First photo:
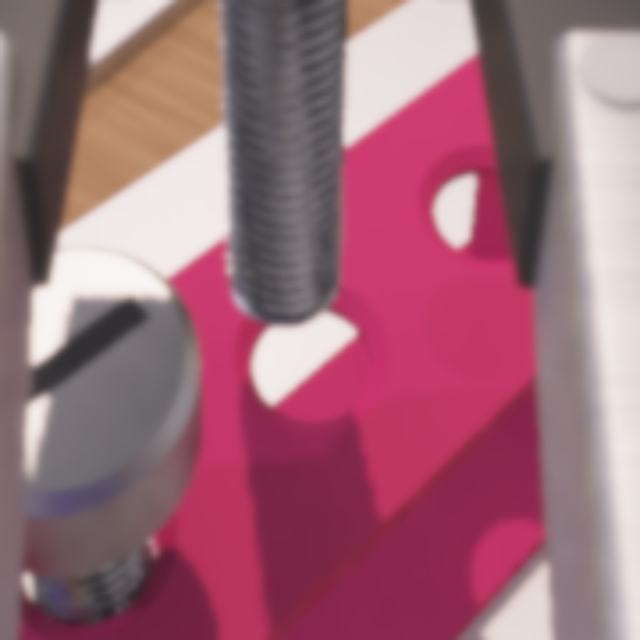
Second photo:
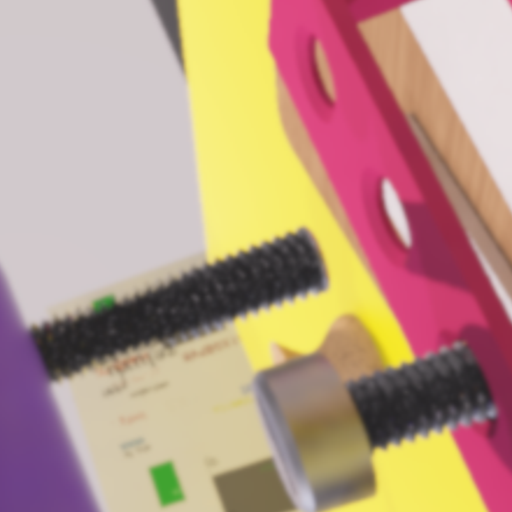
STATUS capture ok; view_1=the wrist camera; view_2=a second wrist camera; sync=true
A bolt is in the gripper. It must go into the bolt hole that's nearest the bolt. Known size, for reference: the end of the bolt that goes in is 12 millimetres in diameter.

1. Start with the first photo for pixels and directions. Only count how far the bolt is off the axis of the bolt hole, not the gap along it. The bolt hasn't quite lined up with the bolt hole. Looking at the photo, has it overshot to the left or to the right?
It has overshot to the left.
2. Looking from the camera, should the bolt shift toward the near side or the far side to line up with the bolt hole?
Near side
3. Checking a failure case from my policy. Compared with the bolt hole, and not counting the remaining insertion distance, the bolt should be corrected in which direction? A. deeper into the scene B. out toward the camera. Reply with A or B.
B
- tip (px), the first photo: (284, 277)
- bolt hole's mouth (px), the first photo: (312, 352)
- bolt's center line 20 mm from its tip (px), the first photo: (284, 146)
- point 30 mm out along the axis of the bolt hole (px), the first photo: (315, 163)
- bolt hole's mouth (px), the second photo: (384, 217)
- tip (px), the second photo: (316, 258)
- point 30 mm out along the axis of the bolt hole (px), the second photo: (198, 283)
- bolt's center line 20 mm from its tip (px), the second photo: (196, 300)
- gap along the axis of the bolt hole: 11 mm
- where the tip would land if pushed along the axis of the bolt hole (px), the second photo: (385, 234)
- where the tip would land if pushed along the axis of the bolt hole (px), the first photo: (284, 342)
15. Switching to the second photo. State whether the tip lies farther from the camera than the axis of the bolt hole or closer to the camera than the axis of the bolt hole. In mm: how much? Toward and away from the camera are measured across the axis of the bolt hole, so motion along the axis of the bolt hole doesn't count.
2 mm farther
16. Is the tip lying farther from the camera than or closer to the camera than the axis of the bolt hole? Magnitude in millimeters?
2 mm farther
